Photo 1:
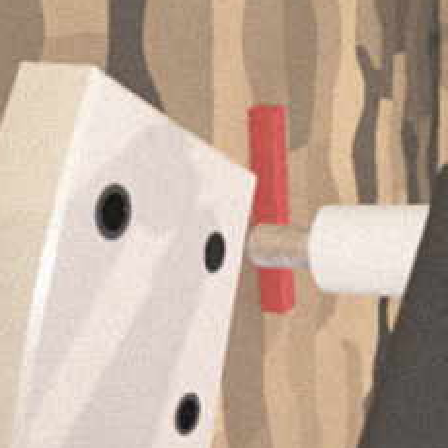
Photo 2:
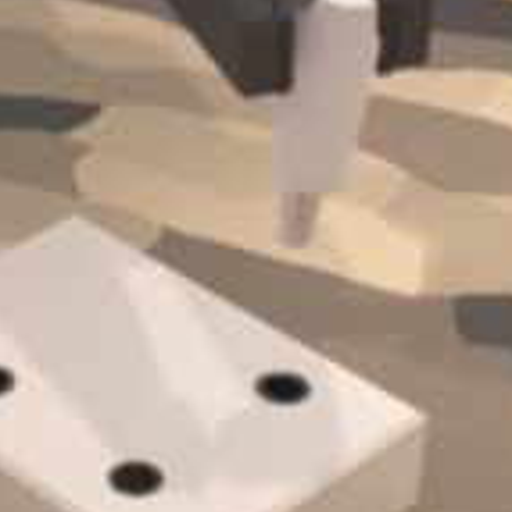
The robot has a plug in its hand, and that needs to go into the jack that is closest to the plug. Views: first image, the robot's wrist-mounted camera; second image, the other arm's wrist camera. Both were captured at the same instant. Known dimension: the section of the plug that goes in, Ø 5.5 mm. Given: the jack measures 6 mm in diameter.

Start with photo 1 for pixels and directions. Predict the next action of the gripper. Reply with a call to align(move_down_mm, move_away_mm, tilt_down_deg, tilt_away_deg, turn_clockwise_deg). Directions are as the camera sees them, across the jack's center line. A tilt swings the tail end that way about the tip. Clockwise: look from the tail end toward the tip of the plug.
align(-1.2, 0.6, 4, 6, 0)
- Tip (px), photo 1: (256, 244)
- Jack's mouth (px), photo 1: (113, 211)
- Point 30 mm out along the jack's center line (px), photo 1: (294, 240)
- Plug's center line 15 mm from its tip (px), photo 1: (360, 249)
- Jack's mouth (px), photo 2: (283, 388)
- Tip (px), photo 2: (291, 242)
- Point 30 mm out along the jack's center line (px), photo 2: (299, 216)
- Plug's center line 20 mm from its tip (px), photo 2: (320, 116)
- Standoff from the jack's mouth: 25 mm
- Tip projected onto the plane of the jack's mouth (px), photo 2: (278, 383)
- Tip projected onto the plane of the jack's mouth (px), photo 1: (109, 219)
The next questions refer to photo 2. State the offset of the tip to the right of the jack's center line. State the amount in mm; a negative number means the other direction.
-1
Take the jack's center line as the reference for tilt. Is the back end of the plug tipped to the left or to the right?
right
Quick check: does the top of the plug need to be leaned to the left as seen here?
Yes.
